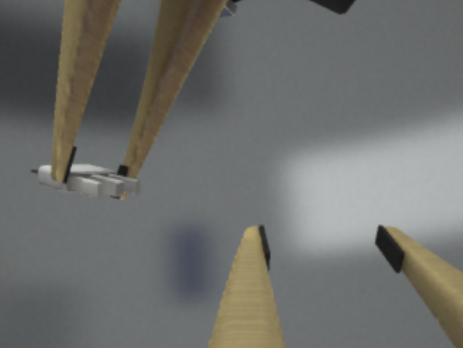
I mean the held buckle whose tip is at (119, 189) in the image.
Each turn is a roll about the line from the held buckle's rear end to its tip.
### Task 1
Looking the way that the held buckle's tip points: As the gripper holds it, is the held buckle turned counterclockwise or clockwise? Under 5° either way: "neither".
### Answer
Clockwise
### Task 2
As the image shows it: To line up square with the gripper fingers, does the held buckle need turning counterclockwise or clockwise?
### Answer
Clockwise
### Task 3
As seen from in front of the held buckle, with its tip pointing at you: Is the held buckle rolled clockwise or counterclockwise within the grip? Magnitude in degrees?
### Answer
Counterclockwise, 18°
